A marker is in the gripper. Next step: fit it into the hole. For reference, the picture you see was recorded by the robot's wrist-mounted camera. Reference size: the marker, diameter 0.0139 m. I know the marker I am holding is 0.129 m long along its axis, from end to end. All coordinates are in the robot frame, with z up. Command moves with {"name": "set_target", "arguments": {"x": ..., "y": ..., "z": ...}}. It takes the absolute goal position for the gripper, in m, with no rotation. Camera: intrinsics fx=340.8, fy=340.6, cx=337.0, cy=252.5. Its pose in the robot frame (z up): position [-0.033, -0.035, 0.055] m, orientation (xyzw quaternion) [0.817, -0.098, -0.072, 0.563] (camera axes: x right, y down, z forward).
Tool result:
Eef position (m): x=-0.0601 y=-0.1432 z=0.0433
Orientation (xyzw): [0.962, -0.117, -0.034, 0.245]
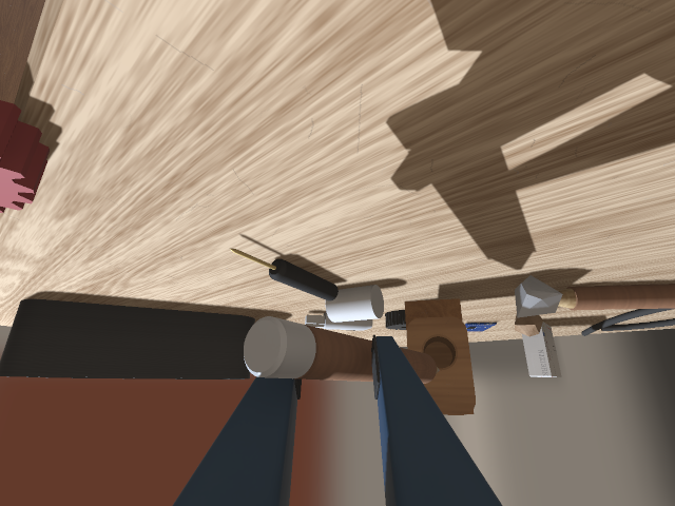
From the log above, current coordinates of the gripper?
x=-0.0601 y=-0.1432 z=0.0433
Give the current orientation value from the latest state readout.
[0.962, -0.117, -0.034, 0.245]
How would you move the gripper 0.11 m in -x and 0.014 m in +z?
{"name": "set_target", "arguments": {"x": -0.1701, "y": -0.1432, "z": 0.0573}}
